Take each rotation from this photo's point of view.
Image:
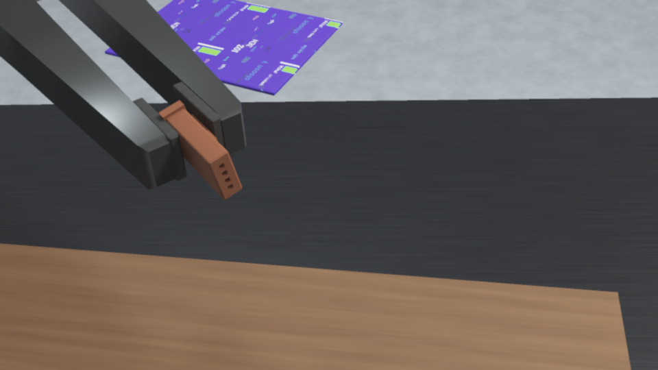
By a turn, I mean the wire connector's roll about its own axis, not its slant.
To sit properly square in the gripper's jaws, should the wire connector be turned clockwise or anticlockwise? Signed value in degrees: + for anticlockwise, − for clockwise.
-11
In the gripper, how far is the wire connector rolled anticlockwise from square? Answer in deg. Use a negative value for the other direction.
11
